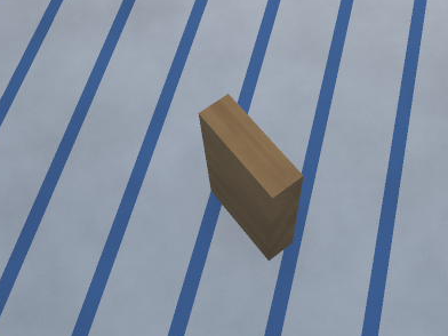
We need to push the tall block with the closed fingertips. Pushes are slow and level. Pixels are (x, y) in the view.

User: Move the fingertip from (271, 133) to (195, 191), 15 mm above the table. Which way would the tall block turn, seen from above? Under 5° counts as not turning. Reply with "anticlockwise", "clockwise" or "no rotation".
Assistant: anticlockwise

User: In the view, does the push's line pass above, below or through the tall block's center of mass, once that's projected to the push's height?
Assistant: Above it
